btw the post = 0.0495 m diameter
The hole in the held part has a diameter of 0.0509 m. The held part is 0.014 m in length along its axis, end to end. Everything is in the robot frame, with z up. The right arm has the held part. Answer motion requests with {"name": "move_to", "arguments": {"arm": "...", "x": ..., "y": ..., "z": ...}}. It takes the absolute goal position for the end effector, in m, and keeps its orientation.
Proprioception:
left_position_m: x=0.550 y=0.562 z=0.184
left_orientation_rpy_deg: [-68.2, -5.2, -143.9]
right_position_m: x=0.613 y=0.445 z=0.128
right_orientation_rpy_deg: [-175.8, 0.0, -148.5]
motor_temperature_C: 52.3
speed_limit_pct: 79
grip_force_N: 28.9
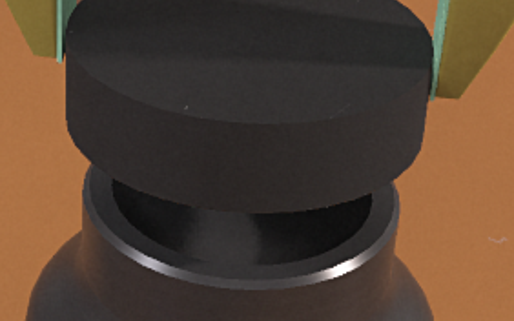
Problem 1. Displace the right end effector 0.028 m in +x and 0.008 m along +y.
{"name": "move_to", "arguments": {"arm": "right", "x": 0.641, "y": 0.453, "z": 0.128}}

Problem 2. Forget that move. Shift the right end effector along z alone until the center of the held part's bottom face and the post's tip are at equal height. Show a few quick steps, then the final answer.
Now at x=0.613 y=0.445 z=0.128
Move by x=0.000 y=0.000 z=-0.012
x: 0.613 + 0.000 = 0.613
y: 0.445 + 0.000 = 0.445
z: 0.128 - 0.012 = 0.116
So: {"name": "move_to", "arguments": {"arm": "right", "x": 0.613, "y": 0.445, "z": 0.116}}
